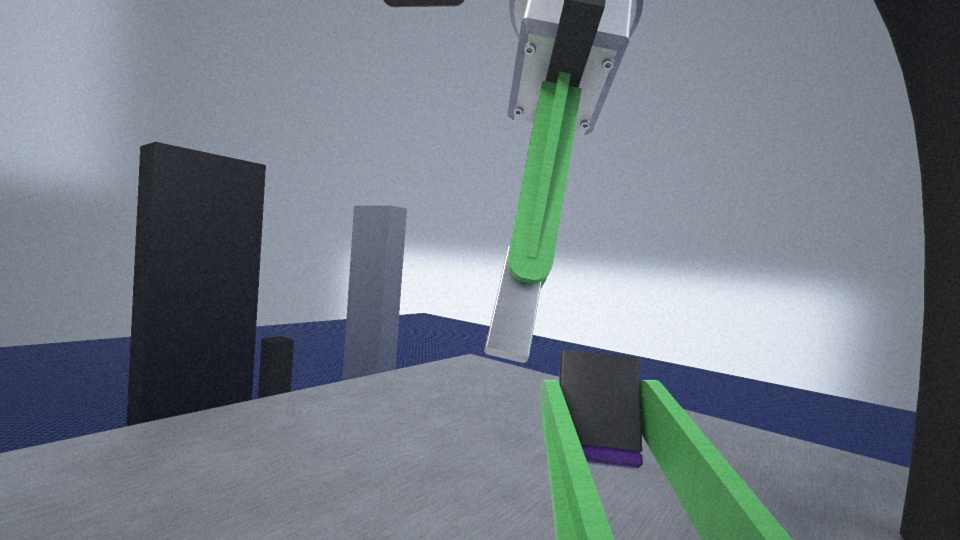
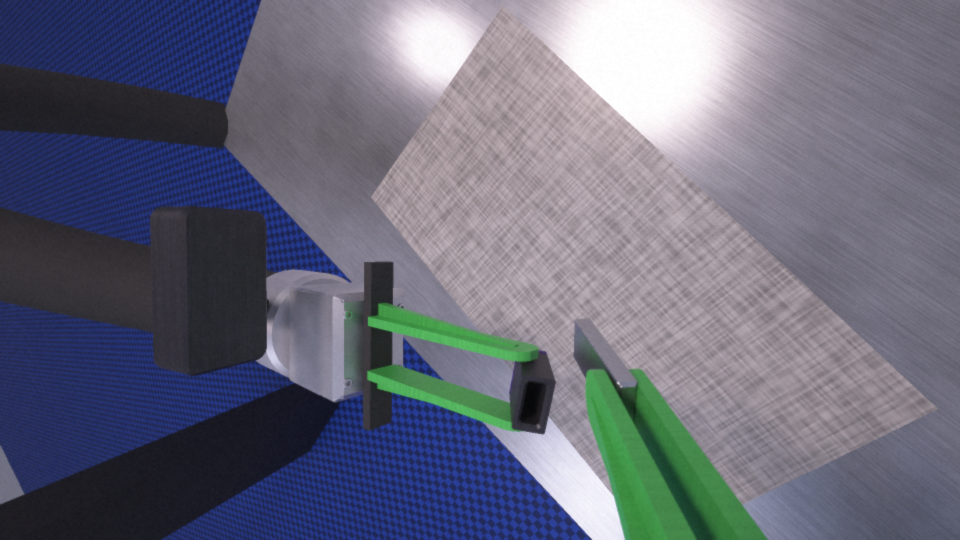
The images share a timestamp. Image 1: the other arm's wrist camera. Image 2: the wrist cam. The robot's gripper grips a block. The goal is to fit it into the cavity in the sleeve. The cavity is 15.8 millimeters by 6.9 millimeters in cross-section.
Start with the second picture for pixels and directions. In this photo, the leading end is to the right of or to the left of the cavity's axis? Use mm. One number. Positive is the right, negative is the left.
22.7

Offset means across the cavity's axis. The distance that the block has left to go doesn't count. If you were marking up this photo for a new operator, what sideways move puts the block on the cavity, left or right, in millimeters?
Left, 22.7 mm

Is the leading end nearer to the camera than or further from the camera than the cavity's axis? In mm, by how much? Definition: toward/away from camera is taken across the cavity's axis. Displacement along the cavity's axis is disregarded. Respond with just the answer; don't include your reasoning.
nearer, 18.8 mm

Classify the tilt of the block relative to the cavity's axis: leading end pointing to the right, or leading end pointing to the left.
left

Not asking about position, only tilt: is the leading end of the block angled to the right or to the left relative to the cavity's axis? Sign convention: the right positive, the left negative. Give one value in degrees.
-3

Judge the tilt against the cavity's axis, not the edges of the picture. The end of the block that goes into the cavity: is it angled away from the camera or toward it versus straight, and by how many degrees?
Toward the camera, 7°

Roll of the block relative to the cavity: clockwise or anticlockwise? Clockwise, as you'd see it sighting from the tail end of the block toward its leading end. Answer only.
anticlockwise

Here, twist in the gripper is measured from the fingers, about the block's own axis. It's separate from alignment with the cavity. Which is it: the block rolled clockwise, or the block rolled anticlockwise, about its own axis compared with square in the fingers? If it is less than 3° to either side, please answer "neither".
neither
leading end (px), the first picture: (505, 357)
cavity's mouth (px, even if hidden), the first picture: (597, 358)
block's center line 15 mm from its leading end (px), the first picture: (514, 314)
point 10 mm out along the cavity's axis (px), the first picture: (597, 325)
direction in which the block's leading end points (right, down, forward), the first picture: [-0.22, 0.85, -0.49]
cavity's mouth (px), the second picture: (533, 405)
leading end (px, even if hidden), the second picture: (581, 337)
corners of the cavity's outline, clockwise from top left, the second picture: (528, 382), (547, 385), (538, 427), (519, 423)
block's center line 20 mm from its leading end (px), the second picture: (600, 366)
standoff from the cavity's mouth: 0.9 mm
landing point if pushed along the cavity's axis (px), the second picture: (580, 336)
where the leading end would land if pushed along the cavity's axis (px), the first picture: (505, 359)
